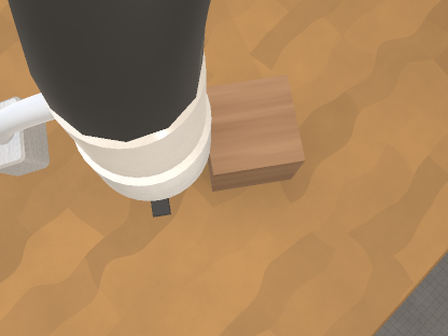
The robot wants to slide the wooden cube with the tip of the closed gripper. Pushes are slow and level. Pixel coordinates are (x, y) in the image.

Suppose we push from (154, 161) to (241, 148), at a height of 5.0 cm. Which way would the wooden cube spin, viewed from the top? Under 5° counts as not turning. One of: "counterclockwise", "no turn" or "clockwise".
counterclockwise
